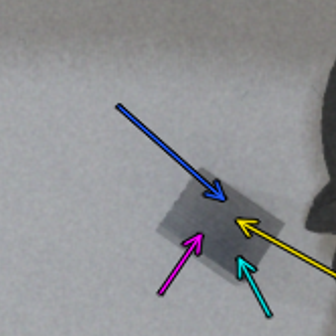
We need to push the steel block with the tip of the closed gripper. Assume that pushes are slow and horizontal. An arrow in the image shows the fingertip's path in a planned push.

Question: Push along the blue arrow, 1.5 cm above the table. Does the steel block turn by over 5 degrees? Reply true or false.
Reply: true
